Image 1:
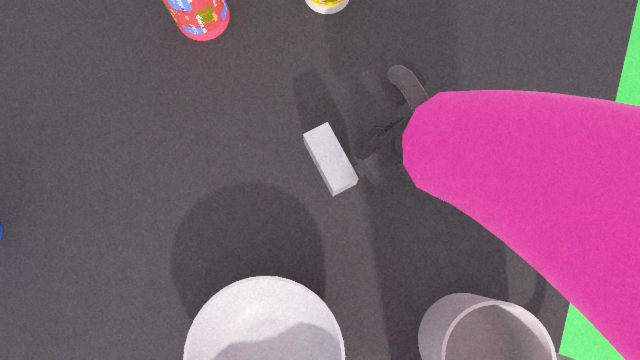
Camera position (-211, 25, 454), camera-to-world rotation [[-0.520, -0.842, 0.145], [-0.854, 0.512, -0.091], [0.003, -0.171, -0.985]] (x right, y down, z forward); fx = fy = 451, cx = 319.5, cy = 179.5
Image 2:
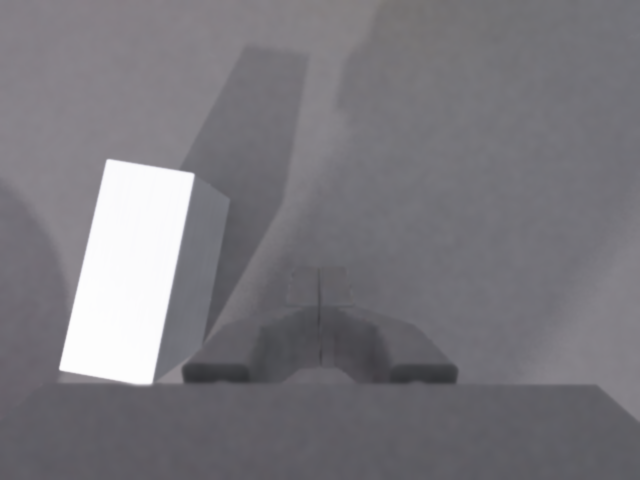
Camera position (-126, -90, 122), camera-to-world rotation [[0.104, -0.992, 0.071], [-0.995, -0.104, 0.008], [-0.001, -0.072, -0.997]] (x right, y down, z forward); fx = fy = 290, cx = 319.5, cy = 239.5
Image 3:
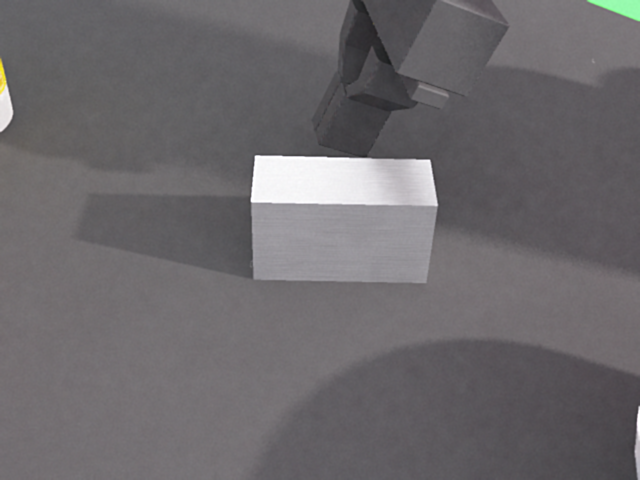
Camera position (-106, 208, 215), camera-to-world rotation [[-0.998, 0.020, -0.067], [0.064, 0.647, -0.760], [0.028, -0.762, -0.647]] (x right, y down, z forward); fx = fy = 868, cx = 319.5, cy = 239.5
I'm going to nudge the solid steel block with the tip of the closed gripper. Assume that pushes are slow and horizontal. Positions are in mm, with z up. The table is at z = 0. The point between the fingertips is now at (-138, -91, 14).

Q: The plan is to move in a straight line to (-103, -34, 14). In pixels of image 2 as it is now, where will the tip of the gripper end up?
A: (177, 184)

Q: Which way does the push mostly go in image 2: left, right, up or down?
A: left

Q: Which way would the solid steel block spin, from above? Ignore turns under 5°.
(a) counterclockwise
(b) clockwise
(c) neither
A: a
